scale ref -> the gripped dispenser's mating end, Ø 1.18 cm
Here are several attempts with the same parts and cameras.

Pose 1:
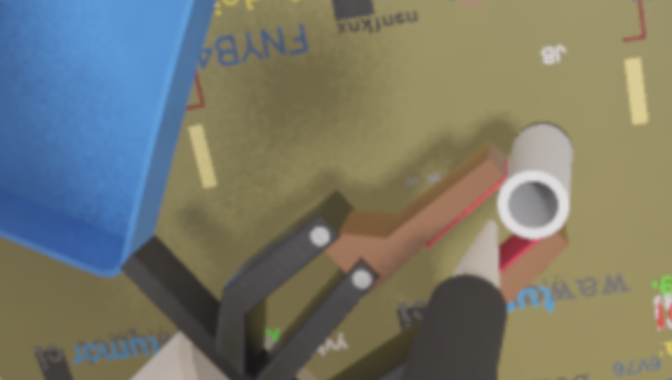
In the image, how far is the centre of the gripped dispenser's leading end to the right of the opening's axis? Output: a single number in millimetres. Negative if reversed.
-8.5
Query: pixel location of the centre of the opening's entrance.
x=533, y=204
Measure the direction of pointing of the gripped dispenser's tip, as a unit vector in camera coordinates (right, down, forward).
[0.00, -0.30, 0.95]
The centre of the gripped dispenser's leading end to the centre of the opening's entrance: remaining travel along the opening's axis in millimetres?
19.6 mm

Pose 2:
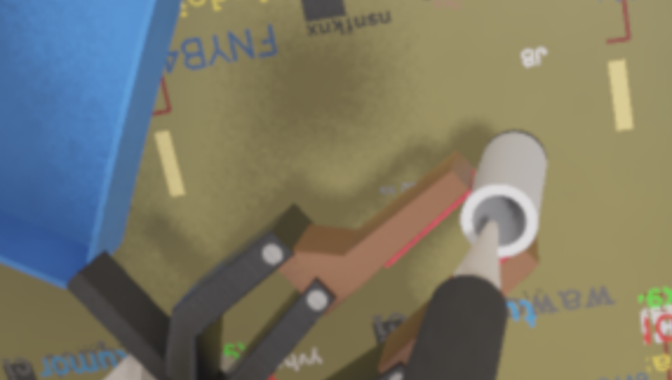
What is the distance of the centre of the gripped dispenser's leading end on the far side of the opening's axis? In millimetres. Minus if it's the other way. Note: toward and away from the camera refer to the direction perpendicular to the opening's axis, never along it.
+1.4
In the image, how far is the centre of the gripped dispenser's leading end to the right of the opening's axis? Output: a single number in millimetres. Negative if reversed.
-1.3
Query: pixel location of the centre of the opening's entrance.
x=499, y=221
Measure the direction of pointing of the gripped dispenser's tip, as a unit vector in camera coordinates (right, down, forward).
[0.00, -0.30, 0.95]
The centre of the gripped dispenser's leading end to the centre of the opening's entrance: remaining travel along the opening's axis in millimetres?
0.5 mm

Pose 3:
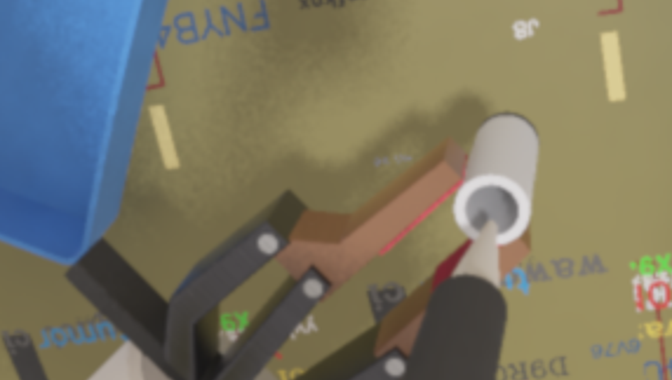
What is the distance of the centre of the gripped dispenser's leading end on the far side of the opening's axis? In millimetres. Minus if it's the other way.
+2.1
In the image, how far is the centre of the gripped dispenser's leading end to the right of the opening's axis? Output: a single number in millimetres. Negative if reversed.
+0.6
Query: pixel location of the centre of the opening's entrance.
x=492, y=210
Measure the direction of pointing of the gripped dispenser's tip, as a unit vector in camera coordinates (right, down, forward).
[0.00, -0.30, 0.95]
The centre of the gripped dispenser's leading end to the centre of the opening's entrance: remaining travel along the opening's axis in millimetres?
3.7 mm

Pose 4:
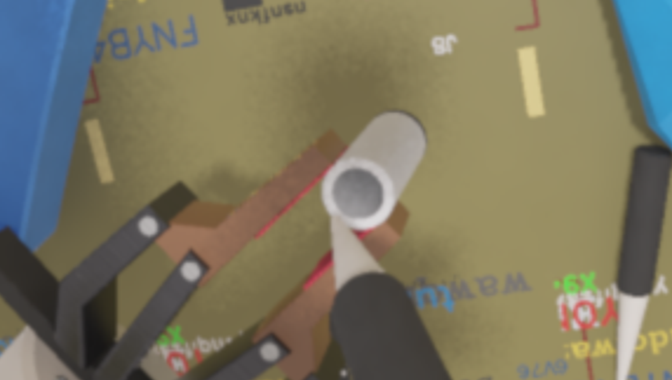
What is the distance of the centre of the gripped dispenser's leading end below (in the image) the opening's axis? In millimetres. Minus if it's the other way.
+2.7
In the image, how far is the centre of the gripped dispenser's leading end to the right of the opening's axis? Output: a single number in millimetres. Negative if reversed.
-2.7
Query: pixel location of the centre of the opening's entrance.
x=357, y=193
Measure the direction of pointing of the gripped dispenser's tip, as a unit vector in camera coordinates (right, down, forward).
[-0.36, -0.31, 0.88]
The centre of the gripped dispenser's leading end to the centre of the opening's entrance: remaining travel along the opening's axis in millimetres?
11.2 mm

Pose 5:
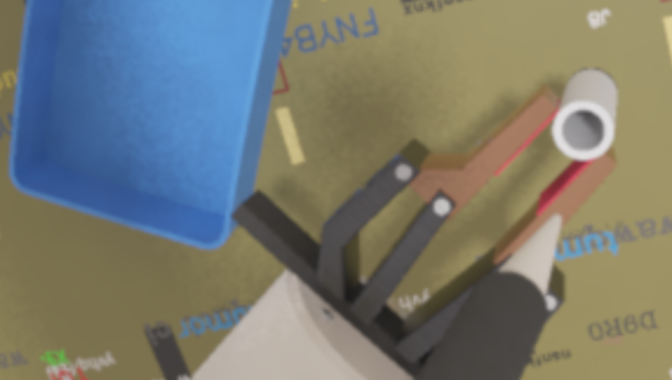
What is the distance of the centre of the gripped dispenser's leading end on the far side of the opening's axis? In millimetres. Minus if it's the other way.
+3.1
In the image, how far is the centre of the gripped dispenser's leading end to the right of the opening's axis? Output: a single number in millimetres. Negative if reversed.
-1.7
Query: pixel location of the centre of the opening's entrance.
x=583, y=130
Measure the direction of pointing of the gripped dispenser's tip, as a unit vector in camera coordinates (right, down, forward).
[0.15, -0.32, 0.94]
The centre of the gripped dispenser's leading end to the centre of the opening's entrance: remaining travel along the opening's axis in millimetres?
Unclear when looking along the axis: about 46 to 76 mm. A look from the side would help.

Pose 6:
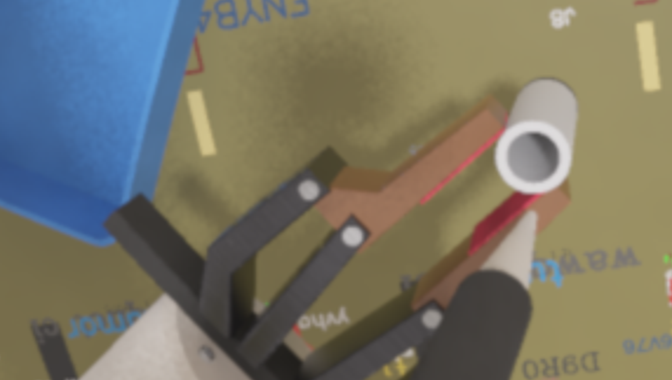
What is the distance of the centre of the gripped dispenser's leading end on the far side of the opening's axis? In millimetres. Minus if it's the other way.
+10.3
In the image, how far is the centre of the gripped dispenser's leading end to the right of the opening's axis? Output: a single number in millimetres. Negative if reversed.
+2.8
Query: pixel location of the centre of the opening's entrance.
x=533, y=157
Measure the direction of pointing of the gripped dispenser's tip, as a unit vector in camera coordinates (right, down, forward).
[0.10, -0.32, 0.94]
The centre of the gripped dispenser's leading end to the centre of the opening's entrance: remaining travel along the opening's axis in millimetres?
10.2 mm

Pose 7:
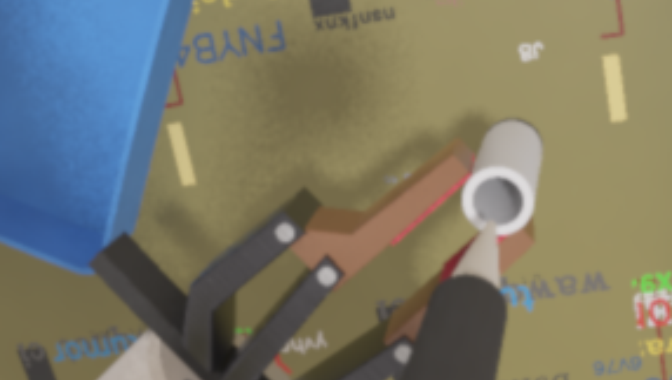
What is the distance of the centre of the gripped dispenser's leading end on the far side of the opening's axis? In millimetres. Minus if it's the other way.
0.0
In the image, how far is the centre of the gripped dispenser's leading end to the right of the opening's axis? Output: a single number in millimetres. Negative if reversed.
0.0
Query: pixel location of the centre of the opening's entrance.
x=497, y=201
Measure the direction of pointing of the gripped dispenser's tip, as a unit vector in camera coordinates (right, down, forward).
[0.00, -0.30, 0.95]
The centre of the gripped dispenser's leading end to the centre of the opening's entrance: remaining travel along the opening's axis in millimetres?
17.4 mm

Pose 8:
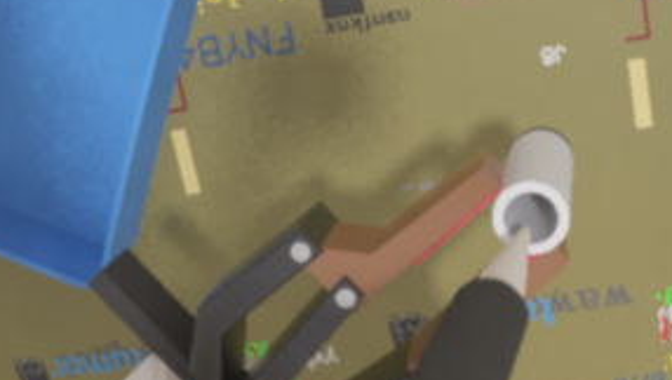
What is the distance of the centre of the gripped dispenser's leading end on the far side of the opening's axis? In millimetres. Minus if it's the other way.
+3.3
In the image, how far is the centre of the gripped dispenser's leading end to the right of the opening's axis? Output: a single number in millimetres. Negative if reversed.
-0.8
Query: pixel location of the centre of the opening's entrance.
x=530, y=218
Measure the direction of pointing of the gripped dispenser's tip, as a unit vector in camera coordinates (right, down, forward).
[0.08, -0.28, 0.96]
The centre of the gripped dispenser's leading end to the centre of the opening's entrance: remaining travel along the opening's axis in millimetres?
0.2 mm
